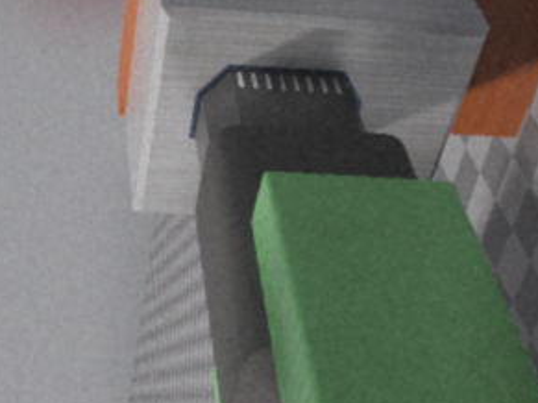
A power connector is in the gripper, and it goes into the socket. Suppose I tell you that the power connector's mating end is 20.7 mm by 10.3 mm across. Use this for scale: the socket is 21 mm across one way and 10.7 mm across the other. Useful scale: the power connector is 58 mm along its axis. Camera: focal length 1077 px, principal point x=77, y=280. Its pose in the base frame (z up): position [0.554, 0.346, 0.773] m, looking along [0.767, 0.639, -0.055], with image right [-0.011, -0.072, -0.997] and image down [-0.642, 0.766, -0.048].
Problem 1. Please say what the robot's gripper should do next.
It's lined up and straight, so guide it straight in.
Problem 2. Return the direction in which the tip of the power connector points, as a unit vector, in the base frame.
[1.00, -0.05, 0.00]
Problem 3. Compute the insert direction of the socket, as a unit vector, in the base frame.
[1.00, -0.05, 0.00]
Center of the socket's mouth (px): x=277, y=106
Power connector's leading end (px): x=278, y=107
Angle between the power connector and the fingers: 3°
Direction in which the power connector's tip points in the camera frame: [0.00, -0.68, 0.74]
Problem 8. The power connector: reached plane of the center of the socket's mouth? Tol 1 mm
Yes
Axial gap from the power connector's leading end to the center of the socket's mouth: 0.2 mm
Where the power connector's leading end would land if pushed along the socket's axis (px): x=277, y=106
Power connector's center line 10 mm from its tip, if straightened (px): x=289, y=151
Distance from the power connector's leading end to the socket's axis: 0.0 mm
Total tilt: 0°
